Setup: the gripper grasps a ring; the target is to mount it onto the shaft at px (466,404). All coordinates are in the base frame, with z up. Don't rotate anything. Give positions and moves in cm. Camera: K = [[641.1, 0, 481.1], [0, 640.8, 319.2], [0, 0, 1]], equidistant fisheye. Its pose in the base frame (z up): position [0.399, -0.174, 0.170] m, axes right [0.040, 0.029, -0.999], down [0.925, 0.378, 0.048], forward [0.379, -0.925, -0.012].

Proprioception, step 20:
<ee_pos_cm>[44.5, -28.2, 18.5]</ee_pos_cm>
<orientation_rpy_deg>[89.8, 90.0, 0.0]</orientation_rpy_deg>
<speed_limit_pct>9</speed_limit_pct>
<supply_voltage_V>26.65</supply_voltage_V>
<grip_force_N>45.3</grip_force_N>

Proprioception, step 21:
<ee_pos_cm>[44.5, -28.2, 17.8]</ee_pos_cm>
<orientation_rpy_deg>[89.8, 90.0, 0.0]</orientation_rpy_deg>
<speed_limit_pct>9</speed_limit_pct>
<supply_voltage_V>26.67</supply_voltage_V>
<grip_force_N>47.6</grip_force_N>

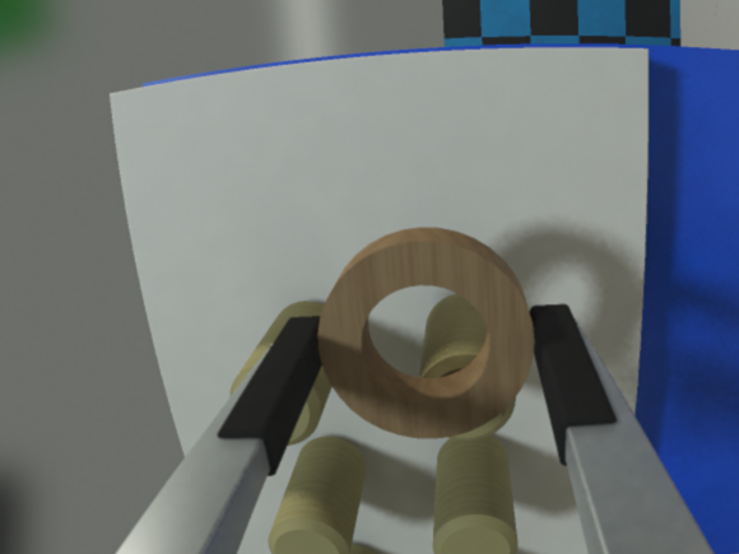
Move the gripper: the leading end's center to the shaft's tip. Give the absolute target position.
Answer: [46.3, -28.4, 17.2]
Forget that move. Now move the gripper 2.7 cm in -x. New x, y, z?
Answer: [41.8, -28.2, 17.8]
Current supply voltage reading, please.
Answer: 26.67 V
